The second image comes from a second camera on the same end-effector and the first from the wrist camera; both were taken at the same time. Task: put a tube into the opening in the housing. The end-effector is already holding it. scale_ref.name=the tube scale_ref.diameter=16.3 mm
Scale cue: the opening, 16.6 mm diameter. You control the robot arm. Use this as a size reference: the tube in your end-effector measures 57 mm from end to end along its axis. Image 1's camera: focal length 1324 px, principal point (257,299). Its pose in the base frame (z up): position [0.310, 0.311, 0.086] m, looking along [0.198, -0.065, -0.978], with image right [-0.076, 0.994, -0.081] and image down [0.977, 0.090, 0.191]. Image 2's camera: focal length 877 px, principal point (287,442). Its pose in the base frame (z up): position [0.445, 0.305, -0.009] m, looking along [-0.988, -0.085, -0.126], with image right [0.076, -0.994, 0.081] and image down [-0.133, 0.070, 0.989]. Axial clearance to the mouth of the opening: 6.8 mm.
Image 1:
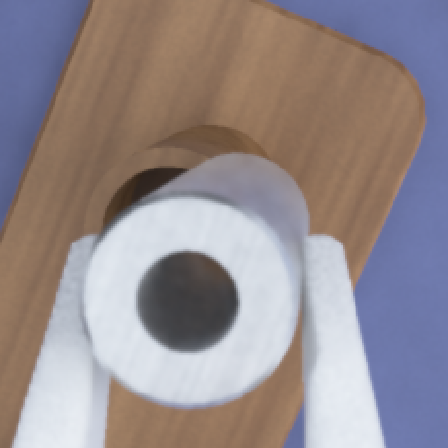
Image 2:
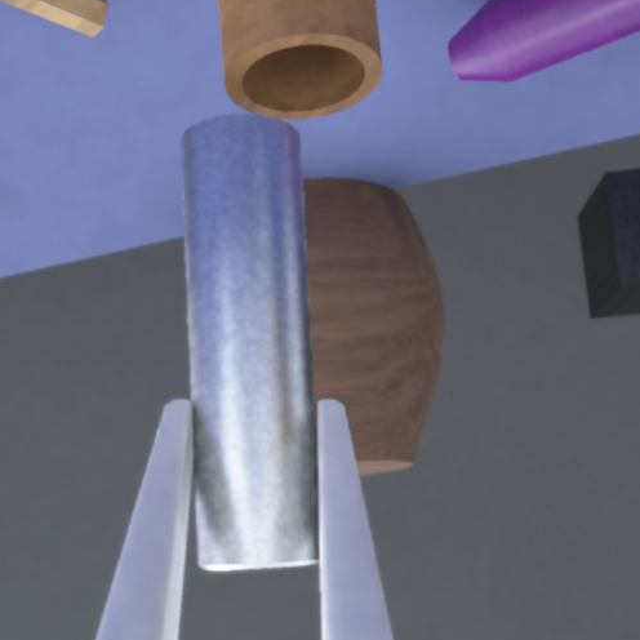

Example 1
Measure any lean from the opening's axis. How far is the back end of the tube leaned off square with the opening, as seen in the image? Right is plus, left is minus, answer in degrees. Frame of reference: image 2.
-2°
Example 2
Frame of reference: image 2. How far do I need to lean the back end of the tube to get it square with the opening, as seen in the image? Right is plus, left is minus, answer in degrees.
2°
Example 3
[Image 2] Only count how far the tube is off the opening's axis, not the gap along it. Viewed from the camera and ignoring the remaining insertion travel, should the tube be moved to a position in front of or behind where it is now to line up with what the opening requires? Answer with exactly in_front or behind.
in_front
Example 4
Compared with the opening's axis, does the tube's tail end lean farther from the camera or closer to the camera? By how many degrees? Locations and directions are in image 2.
2° farther
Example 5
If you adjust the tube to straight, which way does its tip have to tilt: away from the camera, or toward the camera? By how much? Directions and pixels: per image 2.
Away from the camera, 2 degrees
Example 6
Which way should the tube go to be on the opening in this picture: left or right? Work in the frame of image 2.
right
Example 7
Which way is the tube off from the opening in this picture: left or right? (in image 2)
left
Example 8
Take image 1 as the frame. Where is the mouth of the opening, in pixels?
(169,234)
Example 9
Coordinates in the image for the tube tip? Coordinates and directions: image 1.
(238,223)
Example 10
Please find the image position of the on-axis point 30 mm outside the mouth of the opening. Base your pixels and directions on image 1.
(125,277)
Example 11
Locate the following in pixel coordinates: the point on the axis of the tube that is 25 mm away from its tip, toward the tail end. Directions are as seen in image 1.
(221,249)
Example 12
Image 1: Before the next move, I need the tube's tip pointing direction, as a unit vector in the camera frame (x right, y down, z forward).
[0.05, -0.16, 0.99]
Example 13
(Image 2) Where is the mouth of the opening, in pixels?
(303,80)
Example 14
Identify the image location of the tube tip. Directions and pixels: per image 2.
(240,141)
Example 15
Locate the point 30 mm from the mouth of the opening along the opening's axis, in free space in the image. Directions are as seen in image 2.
(322,296)
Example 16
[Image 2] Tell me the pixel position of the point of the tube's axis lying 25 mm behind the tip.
(249,322)
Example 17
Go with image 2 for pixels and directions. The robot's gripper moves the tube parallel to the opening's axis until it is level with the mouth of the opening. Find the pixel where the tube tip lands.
(237,94)
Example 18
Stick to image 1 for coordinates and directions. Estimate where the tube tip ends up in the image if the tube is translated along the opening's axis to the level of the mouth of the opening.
(243,216)
